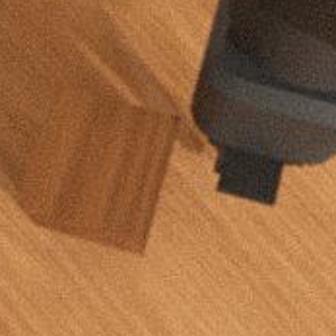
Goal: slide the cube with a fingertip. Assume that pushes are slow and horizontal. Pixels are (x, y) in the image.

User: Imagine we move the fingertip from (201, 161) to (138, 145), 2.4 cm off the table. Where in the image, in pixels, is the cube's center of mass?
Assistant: (103, 176)

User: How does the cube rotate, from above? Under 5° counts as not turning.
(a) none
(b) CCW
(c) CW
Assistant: b
